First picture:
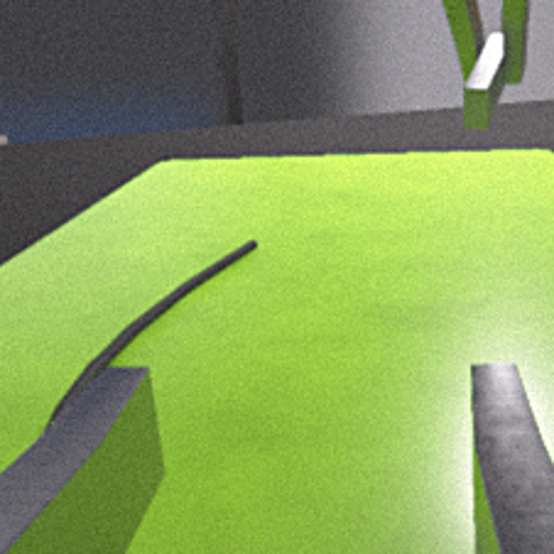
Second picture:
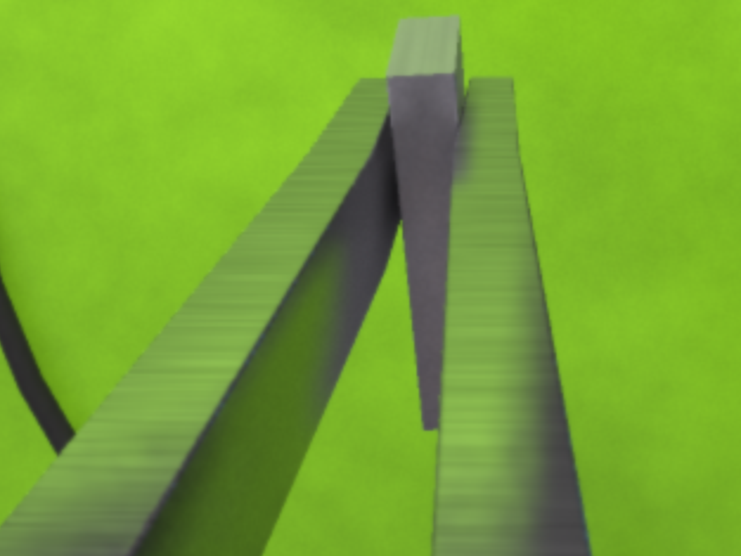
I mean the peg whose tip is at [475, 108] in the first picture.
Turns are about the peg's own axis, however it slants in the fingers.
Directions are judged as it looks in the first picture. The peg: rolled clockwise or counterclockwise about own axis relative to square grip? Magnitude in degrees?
6° clockwise
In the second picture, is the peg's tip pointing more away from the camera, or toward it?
Away
